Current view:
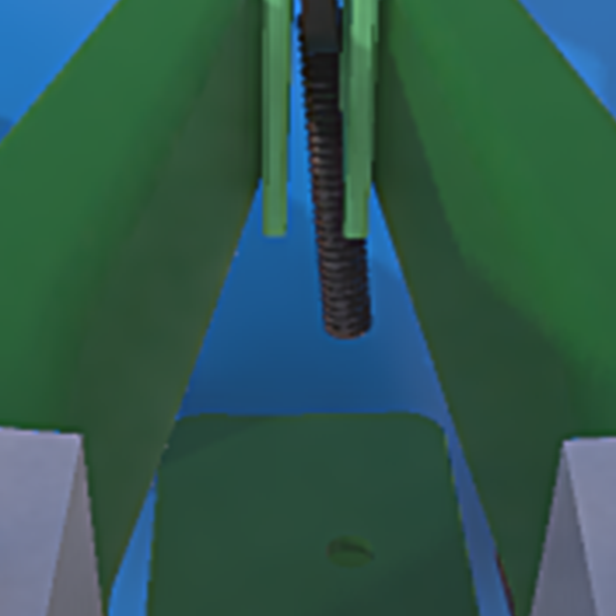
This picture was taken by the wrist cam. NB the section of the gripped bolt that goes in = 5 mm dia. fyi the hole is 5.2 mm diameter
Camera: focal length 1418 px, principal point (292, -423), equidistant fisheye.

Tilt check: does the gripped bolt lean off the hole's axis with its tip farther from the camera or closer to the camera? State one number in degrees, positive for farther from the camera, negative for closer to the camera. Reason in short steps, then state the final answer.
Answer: If it were straight, the gripped bolt would be seen about 54° from end-on
It's seen about 54° from end-on
Its tail end leans 54 - 54 = 0°
Answer: 0
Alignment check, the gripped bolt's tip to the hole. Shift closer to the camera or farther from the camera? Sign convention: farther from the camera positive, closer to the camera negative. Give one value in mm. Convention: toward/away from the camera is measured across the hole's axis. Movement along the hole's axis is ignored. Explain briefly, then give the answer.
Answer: Tip at (348, 326), hole at (350, 551)
Gap along the axis ≈ 27.2 mm
Pushed straight in, it lands at (341, 519)
Its miss has a component of 32.2 px farther from the camera
Scale that way ≈ 6.09 px/mm
Offset = 32.2 / 6.09 = 5.3 mm
Answer: -5.3
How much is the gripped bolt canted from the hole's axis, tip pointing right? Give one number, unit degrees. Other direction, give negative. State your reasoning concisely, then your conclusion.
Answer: Tip at (348, 326)
30 mm back along its center line: (326, 63)
If it were straight, that would be at (355, 61)
The difference has a component of 29.5 px left
At about 11.02 px/mm, that's 29.5 / 11.02 = 2.7 mm
Its tail end leans asin(2.7 / 30) = 5° that way, so its tip points right
Answer: 5
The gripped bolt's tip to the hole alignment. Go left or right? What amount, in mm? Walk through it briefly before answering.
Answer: Tip at (348, 326), hole at (350, 551)
Gap along the axis ≈ 27.2 mm
Pushed straight in, it lands at (341, 519)
Its miss has a component of 10.3 px left
Scale that way ≈ 9.46 px/mm
Offset = 10.3 / 9.46 = 1.1 mm
Answer: 1.1 mm right
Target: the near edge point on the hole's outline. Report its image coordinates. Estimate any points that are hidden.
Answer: (349, 567)
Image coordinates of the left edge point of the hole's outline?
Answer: (325, 550)
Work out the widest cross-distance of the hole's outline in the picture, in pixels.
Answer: 50
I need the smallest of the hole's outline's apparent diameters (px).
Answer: 32
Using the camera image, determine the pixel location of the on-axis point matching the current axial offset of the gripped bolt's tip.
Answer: (358, 357)
